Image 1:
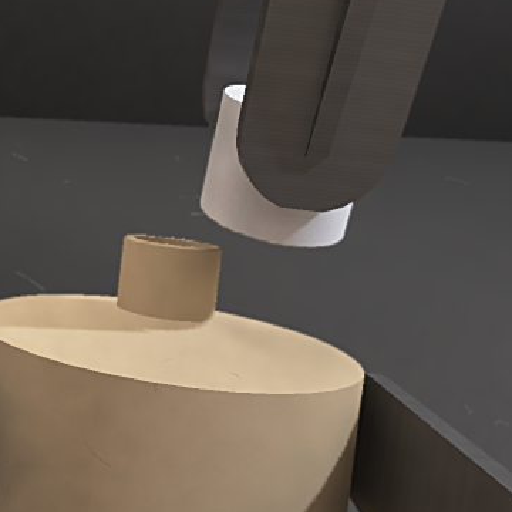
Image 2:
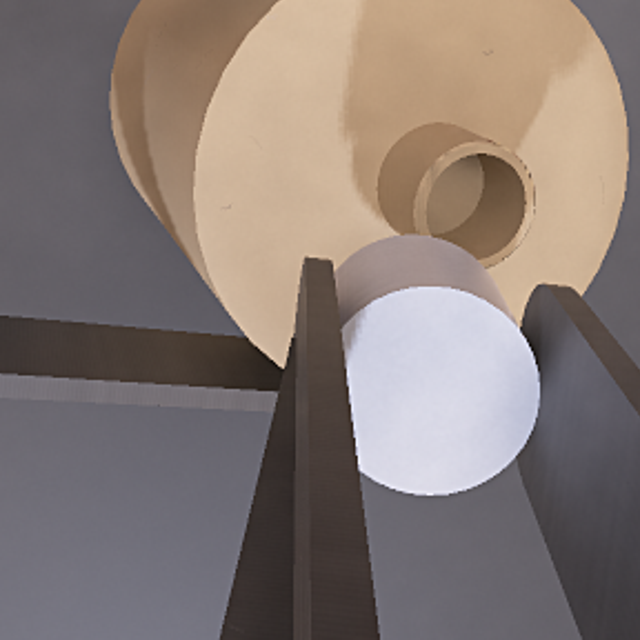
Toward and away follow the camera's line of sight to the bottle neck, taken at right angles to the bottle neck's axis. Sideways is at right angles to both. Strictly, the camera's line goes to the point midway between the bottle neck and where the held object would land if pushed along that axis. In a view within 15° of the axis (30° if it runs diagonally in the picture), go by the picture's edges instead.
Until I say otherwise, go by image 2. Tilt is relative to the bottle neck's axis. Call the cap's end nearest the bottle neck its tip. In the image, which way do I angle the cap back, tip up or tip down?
Tip down
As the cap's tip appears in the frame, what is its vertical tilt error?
Tip tilted up
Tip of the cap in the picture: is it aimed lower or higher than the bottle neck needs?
higher
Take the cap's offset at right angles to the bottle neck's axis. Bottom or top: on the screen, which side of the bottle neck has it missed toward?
bottom
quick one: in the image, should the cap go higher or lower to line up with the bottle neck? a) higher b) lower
a
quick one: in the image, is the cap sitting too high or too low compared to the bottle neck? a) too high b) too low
b
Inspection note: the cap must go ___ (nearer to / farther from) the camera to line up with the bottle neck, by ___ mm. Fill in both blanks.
Farther from, 2 mm
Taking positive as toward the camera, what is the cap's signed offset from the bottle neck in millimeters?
+2 mm
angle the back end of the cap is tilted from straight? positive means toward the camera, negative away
+15°
